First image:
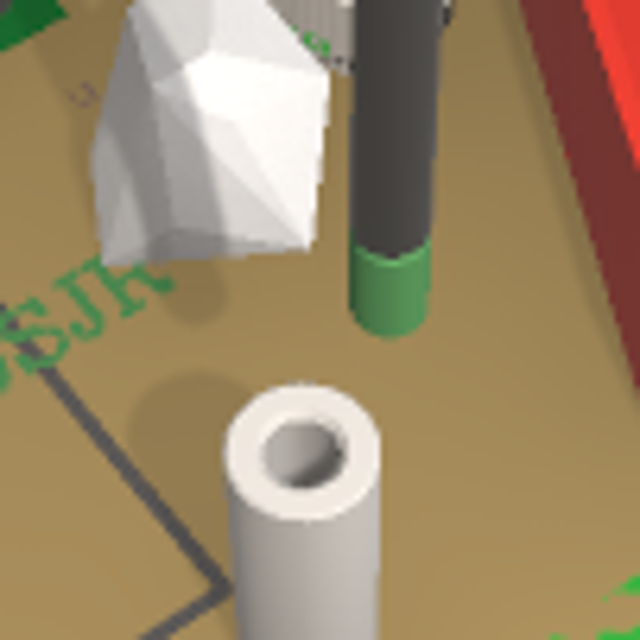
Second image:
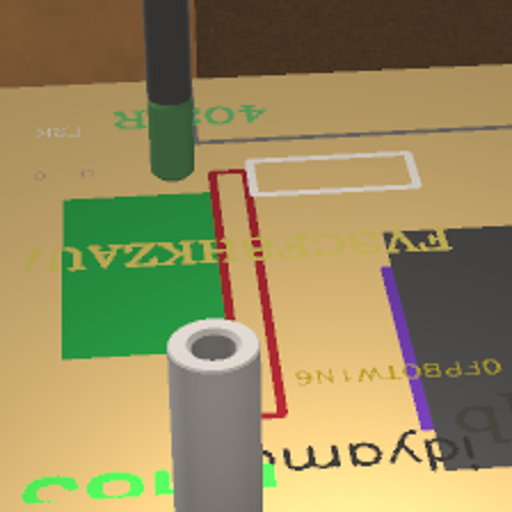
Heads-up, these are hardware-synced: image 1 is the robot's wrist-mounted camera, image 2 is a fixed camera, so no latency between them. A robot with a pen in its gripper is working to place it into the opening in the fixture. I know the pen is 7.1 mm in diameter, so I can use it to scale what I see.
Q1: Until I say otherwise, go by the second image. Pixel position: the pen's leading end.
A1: [172, 173]

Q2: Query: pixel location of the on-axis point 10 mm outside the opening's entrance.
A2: [212, 294]

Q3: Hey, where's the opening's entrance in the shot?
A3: [213, 344]

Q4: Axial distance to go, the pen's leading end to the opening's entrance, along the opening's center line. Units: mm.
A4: 29.5 mm

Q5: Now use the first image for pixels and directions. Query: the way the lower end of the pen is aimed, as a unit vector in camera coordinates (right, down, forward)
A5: [-0.05, 0.68, 0.73]

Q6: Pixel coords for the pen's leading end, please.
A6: [388, 310]

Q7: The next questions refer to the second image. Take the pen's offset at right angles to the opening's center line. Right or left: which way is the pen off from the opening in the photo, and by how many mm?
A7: Left, 5.7 mm

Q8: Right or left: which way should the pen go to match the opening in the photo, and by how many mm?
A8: Right, 5.7 mm

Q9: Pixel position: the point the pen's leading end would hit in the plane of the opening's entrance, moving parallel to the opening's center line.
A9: [179, 324]

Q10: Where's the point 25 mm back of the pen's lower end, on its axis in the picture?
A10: [167, 33]

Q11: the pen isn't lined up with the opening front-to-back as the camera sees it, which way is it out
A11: back, away from the camera

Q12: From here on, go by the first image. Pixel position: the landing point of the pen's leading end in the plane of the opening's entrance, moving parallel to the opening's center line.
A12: [384, 464]

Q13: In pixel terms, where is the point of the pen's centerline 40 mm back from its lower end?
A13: [395, 45]

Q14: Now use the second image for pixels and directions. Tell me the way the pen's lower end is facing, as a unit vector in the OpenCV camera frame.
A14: [0.00, 0.85, 0.53]

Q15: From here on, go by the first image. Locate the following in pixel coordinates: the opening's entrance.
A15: [302, 449]

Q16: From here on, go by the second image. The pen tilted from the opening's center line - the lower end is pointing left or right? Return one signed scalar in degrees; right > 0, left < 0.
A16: 0

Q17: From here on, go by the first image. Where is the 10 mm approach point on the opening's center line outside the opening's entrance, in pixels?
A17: [300, 400]
